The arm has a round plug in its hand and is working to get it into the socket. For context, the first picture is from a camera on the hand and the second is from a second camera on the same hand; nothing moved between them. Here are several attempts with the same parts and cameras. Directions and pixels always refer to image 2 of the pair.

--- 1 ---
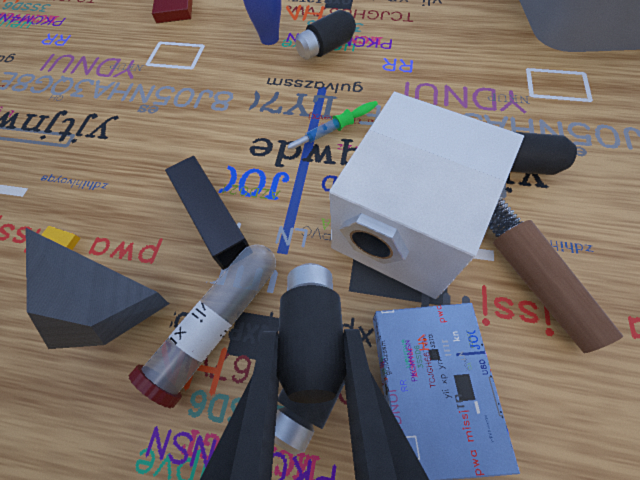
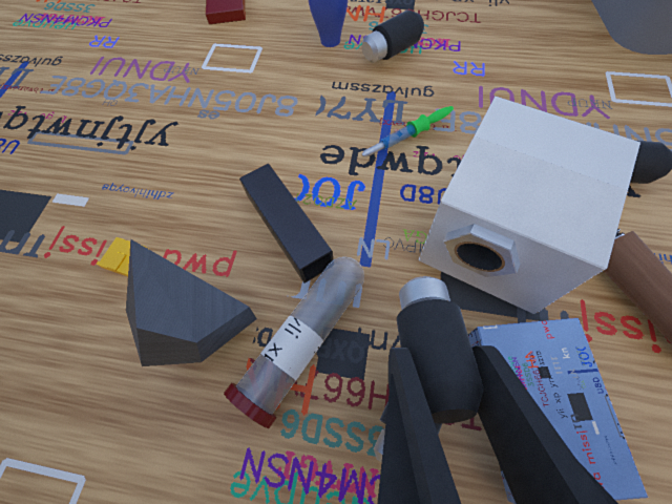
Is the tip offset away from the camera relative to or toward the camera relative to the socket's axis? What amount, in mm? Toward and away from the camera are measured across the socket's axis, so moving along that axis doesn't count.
Toward, 6 mm
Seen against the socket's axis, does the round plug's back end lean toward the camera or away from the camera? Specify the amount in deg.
Toward, 14°
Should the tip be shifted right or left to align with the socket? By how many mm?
Right, 16 mm
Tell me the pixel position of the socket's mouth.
(478,257)
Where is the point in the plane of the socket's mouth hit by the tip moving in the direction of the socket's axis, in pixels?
(446,235)

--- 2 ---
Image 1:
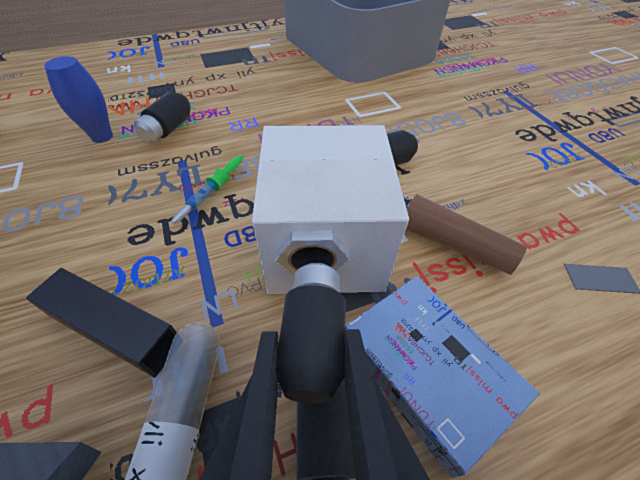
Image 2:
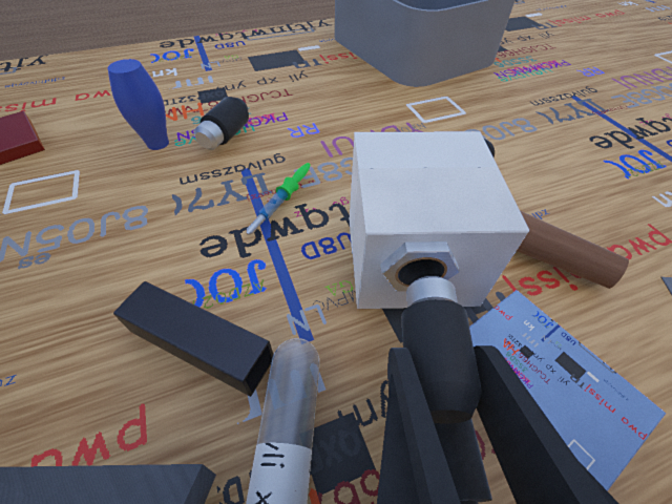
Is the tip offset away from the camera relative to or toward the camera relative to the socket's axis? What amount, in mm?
Toward, 1 mm
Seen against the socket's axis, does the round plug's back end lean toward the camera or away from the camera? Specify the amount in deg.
Toward, 2°
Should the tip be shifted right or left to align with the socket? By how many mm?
Left, 2 mm
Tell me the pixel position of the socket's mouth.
(421,273)
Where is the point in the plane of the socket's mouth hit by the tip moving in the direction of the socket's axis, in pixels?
(426,271)

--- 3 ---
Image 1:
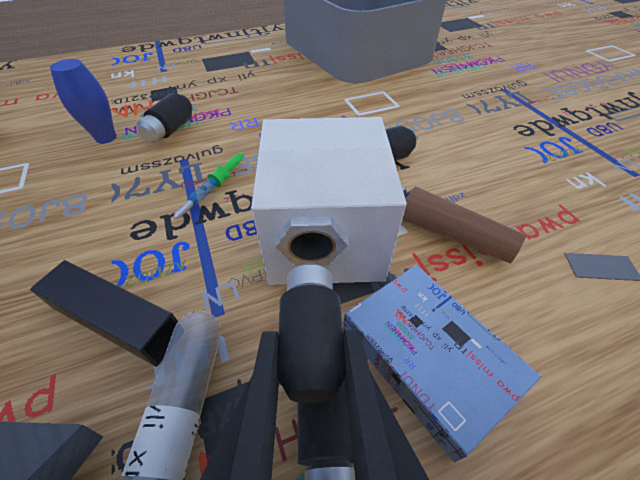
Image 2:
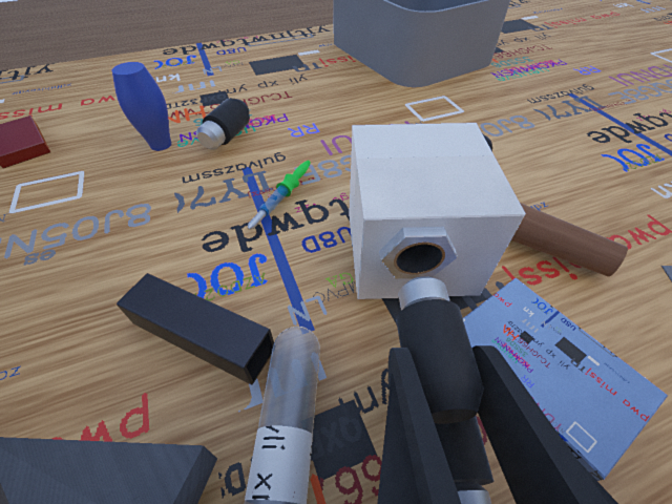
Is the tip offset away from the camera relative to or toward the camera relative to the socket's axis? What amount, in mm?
Away, 2 mm
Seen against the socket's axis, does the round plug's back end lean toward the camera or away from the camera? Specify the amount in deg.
0°
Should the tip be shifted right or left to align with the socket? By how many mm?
Right, 2 mm
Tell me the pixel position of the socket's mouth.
(419,259)
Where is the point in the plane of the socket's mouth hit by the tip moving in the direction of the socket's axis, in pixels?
(415,262)
